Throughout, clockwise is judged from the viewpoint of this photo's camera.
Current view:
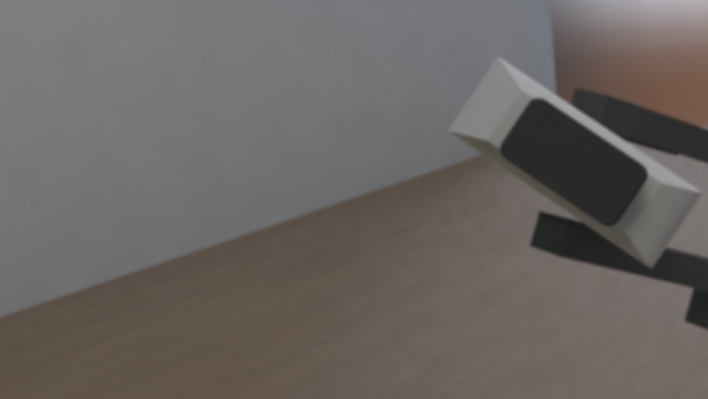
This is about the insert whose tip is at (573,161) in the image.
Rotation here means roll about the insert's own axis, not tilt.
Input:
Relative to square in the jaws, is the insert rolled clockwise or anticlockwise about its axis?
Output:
Clockwise

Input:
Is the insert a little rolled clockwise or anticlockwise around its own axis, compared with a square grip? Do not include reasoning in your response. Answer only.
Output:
Clockwise
